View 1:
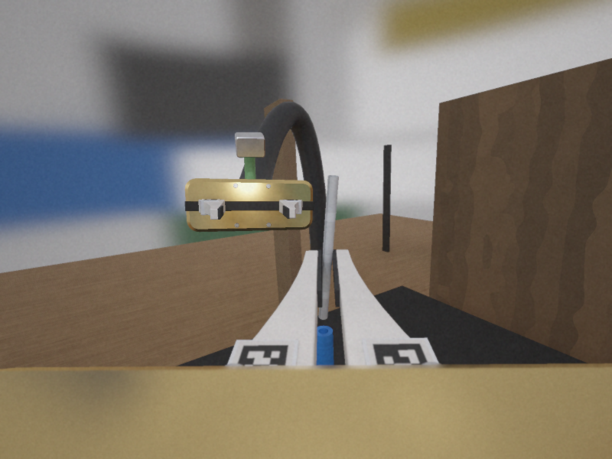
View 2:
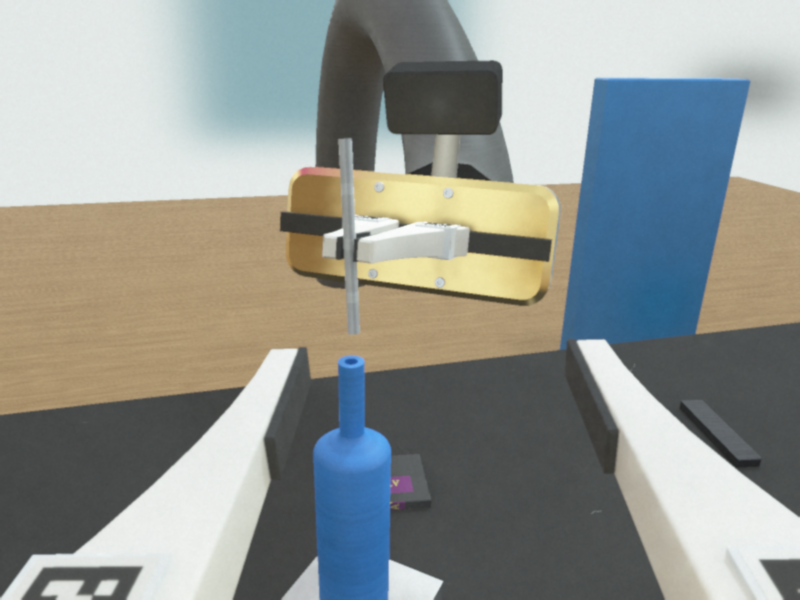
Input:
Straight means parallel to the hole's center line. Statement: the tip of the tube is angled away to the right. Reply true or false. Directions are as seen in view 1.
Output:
false
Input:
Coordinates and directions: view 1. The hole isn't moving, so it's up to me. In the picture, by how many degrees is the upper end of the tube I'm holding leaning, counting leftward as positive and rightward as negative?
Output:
-5°
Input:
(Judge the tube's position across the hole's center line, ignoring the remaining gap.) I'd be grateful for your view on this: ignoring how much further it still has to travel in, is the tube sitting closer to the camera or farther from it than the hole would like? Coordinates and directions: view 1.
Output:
closer
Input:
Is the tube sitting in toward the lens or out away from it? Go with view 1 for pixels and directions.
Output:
in
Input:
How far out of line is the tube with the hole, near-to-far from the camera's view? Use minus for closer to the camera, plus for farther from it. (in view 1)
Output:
-3.5 mm
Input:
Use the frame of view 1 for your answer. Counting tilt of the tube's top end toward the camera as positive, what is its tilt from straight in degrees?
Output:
9°
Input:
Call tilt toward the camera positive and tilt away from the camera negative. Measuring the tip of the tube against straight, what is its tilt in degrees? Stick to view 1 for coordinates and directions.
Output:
-9°
